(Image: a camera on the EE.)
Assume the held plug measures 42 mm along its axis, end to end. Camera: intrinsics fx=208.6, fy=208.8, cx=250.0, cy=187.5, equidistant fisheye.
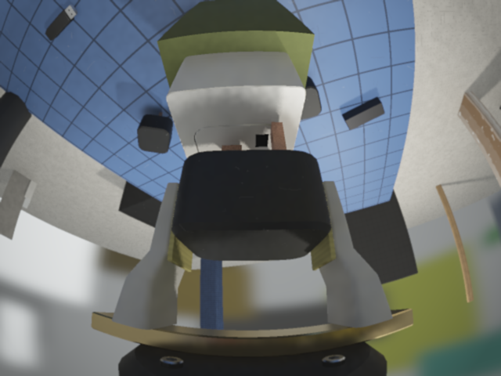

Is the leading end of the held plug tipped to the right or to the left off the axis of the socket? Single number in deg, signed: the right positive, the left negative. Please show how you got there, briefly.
Leading end at (250, 147)
30 mm back along its center line: (251, 215)
If it were straight, that would be at (254, 215)
The difference has a component of 3.2 px to the left
At about 3.02 px/mm, that's 3.2 / 3.02 = 1.1 mm
Its back end leans asin(1.1 / 30) = 2° that way, so its leading end points to the right
Answer: 2
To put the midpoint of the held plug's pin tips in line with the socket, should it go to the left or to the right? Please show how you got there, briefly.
Leading end at (250, 147), socket at (239, 158)
Gap along the axis ≈ 0.5 mm
Pushed straight in, it lands at (250, 146)
Its miss has a component of 11.6 px to the right
Scale that way ≈ 2.35 px/mm
Offset = 11.6 / 2.35 = 4.9 mm
Answer: Left
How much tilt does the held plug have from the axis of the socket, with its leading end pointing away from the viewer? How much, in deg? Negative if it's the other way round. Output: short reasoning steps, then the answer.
If it were straight, the held plug would be seen about 48° from end-on
It's seen about 48° from end-on
Its back end leans 48 - 48 = 0°
Answer: 0
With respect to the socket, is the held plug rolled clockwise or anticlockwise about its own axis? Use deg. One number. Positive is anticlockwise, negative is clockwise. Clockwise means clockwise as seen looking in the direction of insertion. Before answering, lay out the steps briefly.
Across its leading end, its midline runs from (222, 147) to (278, 147)
Matched to the socket, that would run from (222, 147) to (278, 147)
So it's rolled about 0°
Answer: 0
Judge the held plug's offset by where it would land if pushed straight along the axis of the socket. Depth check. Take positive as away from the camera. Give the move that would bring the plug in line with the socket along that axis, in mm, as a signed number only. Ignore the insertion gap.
+7.9
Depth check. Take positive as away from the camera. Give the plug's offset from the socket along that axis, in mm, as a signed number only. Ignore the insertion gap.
-7.9
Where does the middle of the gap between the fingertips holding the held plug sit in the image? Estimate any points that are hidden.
(251, 196)
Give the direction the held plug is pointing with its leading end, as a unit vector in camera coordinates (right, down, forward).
[-0.01, -0.86, 0.51]
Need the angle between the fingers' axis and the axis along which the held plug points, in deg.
0
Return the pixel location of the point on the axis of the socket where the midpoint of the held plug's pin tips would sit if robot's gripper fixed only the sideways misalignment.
(239, 159)
